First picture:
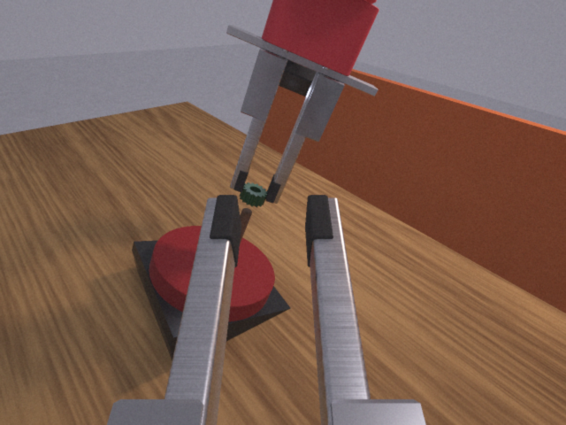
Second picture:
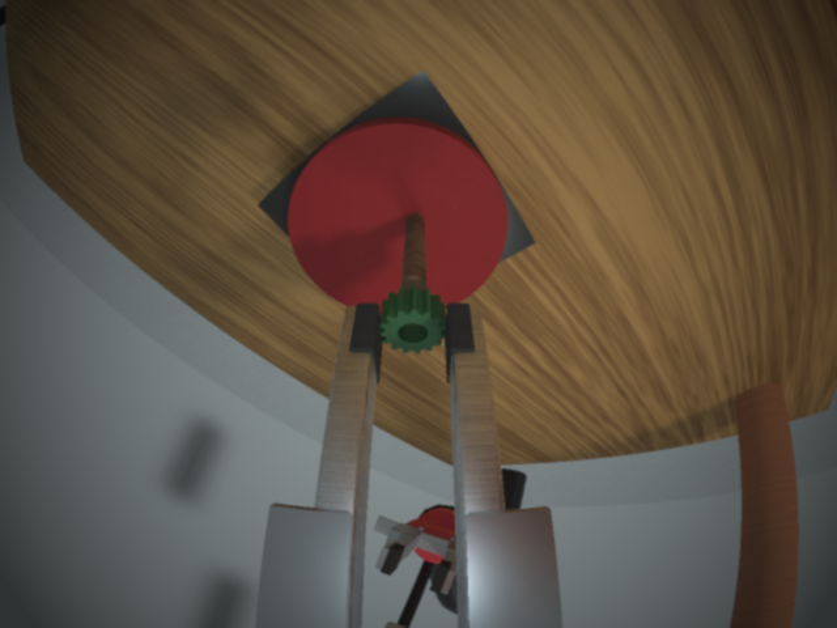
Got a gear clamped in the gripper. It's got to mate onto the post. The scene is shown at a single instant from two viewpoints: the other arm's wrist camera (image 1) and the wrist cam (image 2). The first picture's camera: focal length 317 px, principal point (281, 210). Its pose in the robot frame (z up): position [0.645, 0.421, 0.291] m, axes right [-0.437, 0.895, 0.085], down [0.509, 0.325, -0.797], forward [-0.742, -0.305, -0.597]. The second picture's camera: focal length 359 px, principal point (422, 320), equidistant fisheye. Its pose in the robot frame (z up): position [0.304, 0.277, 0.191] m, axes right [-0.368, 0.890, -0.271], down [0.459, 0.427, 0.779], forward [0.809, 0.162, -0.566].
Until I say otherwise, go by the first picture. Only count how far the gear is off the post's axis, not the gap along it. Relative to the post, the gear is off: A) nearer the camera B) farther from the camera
A

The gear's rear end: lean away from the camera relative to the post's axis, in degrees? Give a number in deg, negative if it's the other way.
-5.7

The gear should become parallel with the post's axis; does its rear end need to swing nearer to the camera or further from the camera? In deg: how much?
further, 5.7 degrees
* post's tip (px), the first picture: (247, 210)
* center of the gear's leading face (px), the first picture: (251, 199)
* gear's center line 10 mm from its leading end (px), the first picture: (254, 191)
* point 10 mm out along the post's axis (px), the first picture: (250, 201)
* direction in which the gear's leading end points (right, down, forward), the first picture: [-0.36, 0.80, 0.49]
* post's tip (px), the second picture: (414, 287)
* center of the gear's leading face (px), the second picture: (413, 309)
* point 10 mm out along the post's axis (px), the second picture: (413, 302)
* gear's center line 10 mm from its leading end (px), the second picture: (412, 328)
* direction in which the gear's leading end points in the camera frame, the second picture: [0.00, -0.74, 0.67]
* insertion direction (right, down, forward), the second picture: [-0.01, -0.67, 0.74]
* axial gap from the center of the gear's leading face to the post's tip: 13 mm
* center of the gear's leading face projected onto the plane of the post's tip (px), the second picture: (413, 290)
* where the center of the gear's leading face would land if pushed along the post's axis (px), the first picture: (247, 210)

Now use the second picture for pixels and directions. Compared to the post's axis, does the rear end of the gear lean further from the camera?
yes
